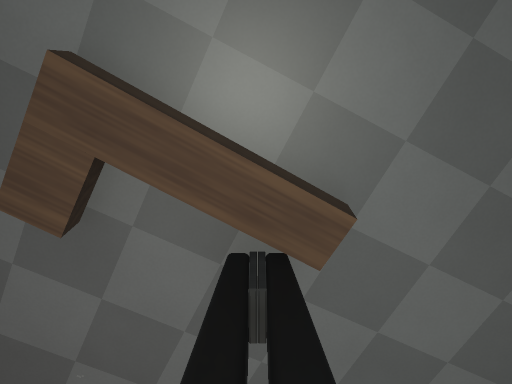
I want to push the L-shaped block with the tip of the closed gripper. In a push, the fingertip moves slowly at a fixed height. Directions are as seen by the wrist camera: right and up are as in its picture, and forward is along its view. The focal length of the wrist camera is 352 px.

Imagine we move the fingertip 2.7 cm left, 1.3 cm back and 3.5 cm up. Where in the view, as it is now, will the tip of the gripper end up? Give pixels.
(159, 156)

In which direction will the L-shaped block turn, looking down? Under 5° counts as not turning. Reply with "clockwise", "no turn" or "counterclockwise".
counterclockwise
